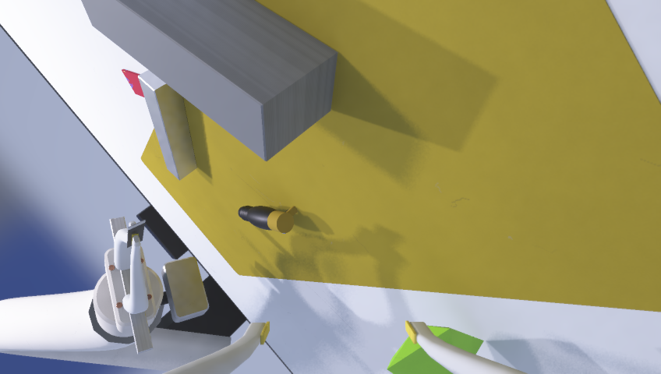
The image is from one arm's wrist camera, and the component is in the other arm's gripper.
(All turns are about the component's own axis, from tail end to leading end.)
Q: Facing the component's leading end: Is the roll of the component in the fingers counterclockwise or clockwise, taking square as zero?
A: Counterclockwise

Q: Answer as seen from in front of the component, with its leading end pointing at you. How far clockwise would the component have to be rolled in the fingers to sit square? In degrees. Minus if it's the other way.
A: 16

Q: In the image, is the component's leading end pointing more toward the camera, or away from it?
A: Toward

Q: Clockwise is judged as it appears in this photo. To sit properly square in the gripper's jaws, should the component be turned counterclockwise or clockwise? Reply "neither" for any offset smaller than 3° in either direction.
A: Clockwise

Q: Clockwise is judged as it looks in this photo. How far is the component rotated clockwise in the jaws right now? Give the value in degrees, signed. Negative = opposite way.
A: -16
